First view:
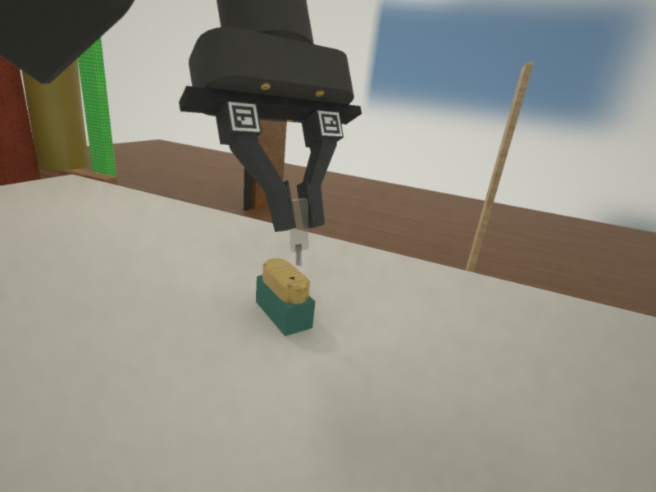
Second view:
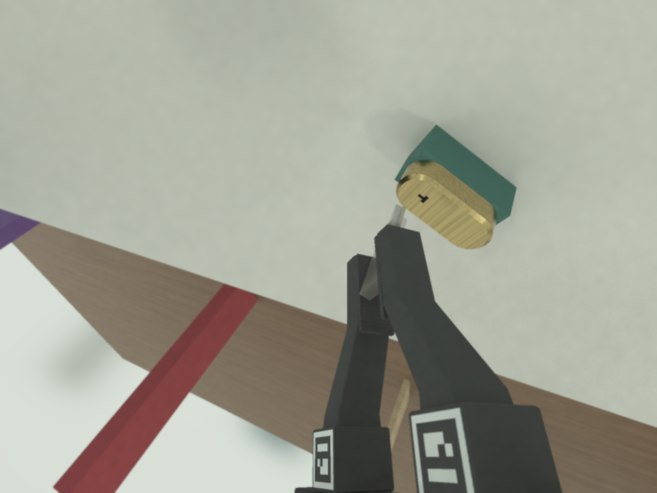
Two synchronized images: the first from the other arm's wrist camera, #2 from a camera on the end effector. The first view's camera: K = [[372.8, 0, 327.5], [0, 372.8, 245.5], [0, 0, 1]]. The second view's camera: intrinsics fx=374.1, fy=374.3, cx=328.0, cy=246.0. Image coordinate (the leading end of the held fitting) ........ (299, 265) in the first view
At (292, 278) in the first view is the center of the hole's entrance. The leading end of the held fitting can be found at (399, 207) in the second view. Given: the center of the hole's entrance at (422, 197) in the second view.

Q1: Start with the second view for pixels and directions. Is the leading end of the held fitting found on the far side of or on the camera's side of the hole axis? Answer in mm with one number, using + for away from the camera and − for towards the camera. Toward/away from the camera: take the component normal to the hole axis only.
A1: -1.1

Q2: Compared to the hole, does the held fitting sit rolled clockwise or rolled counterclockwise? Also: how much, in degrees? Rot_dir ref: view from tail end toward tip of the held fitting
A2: Can't tell exactly from this view: somewhere between 16.0 degrees clockwise and 16.0 degrees counterclockwise. I'd look again from closer, or from another side.

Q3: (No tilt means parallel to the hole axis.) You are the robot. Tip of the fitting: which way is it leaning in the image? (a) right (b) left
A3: b

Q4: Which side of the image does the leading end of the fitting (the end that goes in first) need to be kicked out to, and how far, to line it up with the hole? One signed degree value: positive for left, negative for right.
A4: -7.2°
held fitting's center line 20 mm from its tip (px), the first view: (299, 233)
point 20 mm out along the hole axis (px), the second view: (406, 229)
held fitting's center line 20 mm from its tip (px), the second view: (387, 244)
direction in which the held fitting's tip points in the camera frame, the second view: [0.32, -0.70, 0.64]
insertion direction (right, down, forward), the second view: [0.44, -0.66, 0.62]
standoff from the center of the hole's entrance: 12.0 mm
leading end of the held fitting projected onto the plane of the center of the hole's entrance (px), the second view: (409, 189)
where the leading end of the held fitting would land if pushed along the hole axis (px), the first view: (298, 282)

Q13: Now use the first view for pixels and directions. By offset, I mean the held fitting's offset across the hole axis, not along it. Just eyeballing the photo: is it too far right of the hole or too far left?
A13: It's too far right.
